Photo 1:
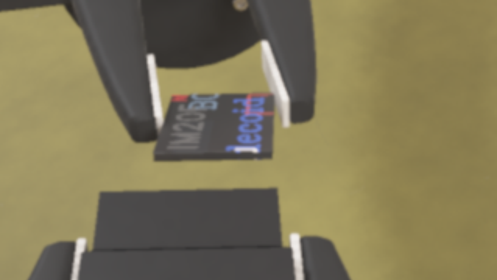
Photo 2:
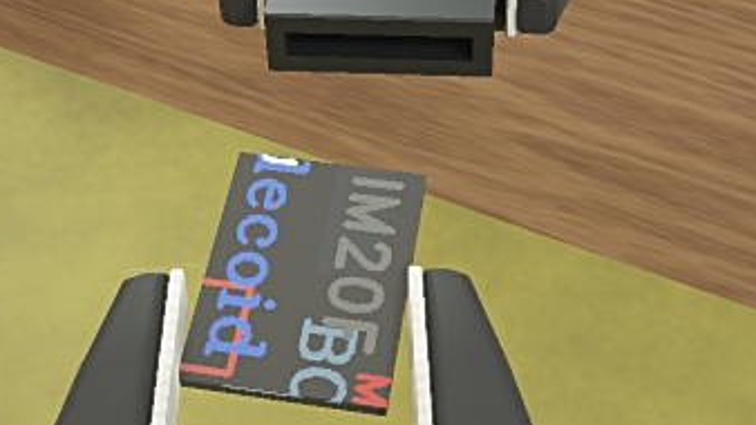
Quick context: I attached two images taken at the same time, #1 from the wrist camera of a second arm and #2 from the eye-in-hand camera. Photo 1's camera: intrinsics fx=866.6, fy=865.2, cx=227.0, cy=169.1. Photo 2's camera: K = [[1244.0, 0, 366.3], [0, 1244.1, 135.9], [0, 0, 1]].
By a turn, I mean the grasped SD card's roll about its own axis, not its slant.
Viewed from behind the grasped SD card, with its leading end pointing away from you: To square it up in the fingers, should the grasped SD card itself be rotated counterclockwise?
No
